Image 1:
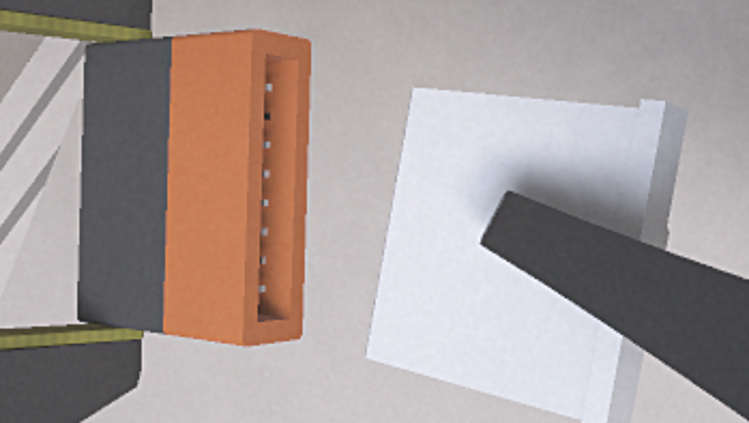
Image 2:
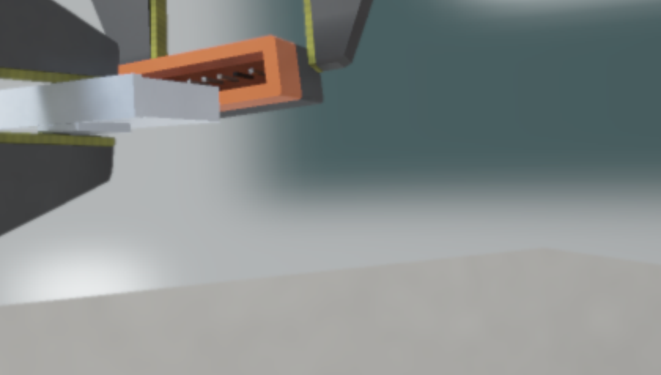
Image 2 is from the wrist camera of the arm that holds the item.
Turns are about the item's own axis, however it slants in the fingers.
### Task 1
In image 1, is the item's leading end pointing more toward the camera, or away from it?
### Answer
away

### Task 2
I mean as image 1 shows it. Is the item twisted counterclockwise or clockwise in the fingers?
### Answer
counterclockwise
